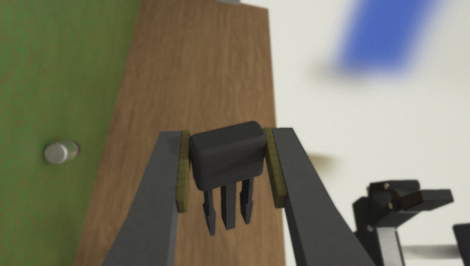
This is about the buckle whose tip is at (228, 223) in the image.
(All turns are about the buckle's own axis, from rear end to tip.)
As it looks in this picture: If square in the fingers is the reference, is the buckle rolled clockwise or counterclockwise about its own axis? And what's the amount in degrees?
Counterclockwise, 17°

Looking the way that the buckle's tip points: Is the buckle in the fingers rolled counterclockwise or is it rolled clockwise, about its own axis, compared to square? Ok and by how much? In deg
Counterclockwise, 17°

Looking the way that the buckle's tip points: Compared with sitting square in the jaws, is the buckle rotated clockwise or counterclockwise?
Counterclockwise

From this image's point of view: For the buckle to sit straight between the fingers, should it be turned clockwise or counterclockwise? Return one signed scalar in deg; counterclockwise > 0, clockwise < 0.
-17
